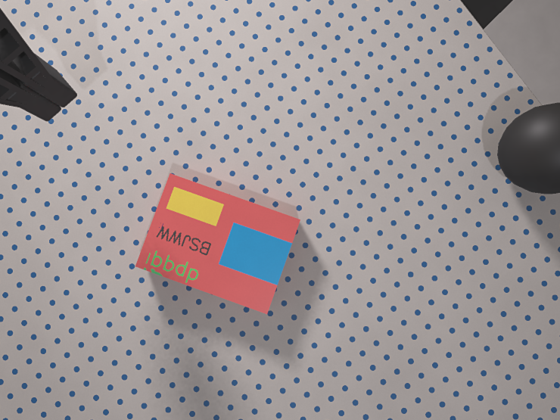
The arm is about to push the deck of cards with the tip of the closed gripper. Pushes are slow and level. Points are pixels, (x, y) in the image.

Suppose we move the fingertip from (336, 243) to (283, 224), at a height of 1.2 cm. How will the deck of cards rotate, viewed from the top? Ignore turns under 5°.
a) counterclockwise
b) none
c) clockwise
a
